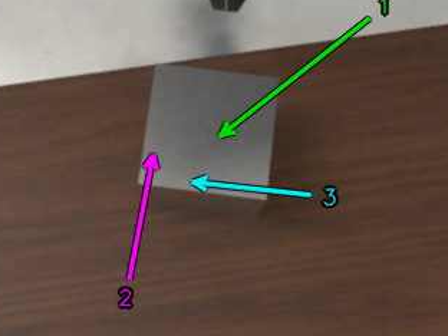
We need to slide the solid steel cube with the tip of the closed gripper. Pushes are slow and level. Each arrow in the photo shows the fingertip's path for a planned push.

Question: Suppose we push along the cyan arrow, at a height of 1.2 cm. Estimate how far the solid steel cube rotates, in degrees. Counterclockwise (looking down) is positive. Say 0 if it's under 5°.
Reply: -22
